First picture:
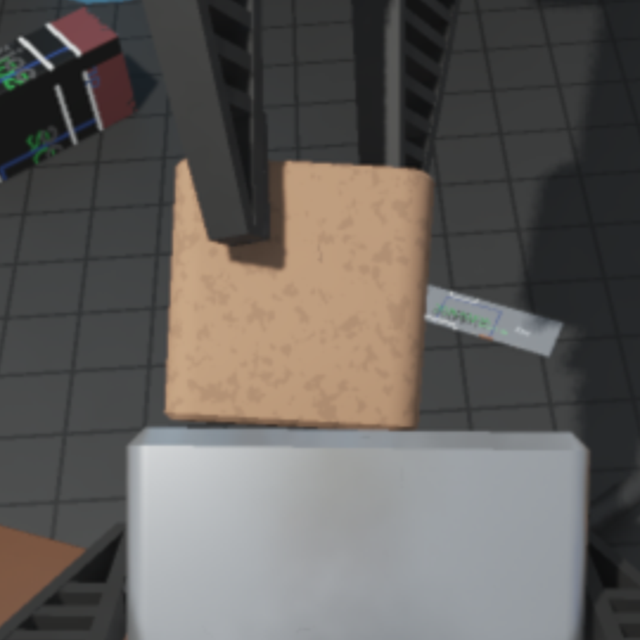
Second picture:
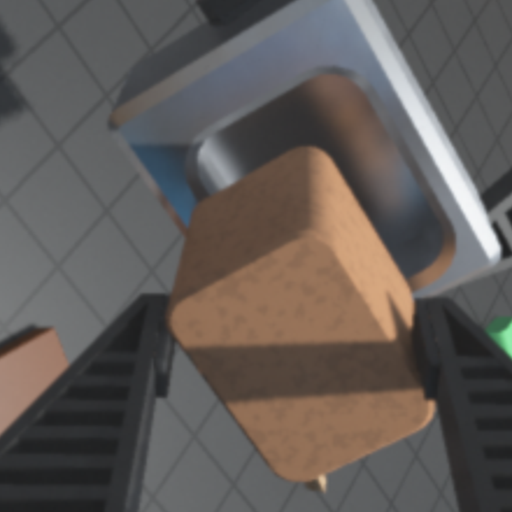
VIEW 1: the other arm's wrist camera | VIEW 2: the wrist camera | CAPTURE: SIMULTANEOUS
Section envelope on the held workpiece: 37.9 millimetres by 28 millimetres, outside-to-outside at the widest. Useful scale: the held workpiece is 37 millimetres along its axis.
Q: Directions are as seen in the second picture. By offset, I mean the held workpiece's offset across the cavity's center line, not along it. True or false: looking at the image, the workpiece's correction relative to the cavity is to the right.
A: True

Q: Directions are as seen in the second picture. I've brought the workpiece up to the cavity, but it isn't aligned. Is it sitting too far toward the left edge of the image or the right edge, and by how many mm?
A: The left edge, 4 mm

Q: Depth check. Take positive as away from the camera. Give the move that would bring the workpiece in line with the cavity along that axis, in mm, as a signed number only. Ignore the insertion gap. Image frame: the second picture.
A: -9

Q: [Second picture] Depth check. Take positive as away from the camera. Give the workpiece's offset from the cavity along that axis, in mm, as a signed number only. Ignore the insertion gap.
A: +9

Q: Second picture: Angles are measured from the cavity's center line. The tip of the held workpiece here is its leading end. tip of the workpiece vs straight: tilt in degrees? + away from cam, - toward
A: +3°

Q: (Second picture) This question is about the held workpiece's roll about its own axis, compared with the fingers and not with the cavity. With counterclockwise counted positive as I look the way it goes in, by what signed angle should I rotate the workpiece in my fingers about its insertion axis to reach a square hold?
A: -32°

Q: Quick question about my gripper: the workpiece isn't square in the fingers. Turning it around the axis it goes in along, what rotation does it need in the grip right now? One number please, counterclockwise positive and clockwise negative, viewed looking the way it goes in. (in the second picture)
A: -32°

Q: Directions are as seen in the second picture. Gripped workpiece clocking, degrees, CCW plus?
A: +32°
